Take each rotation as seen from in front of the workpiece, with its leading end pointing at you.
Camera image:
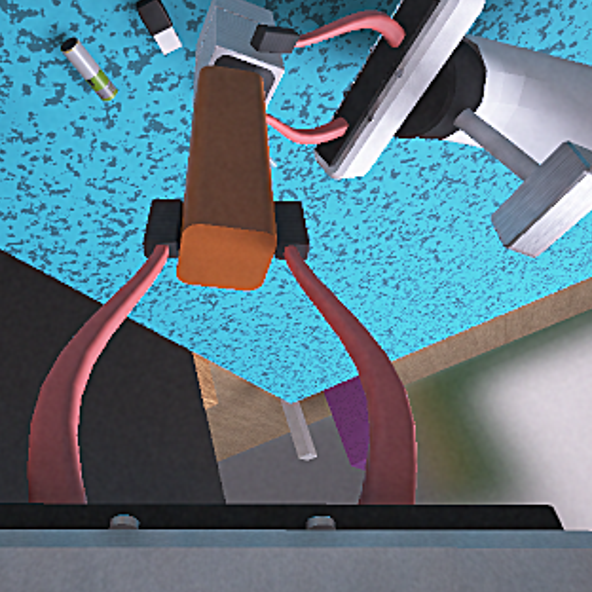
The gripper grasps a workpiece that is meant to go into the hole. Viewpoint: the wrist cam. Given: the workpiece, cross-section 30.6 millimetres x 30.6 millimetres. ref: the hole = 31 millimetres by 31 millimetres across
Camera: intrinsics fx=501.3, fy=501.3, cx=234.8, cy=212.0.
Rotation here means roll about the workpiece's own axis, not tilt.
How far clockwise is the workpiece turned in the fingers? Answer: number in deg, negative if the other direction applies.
-9

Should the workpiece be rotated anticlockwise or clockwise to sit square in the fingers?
clockwise
